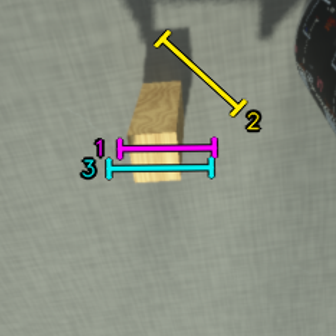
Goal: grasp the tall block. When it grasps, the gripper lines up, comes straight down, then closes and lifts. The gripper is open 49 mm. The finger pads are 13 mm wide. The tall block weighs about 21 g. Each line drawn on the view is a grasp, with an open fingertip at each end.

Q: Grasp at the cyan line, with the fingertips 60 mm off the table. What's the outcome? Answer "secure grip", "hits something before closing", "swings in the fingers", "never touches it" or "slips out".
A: secure grip
